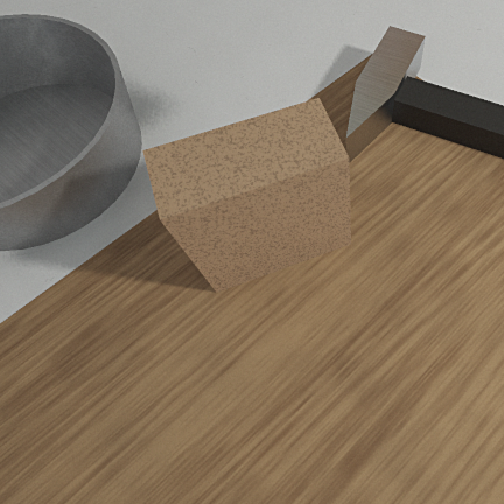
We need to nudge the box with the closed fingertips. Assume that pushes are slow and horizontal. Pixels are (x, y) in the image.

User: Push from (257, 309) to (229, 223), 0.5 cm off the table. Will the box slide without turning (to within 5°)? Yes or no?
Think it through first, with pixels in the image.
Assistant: In the image, it goes mostly up.
The center of mass is at (263, 204). Projected to the push's height, it's at (274, 237).
The push's line passes left of the center of mass.
Pushing up, left of the center of mass, turns it clockwise.
Answer: No
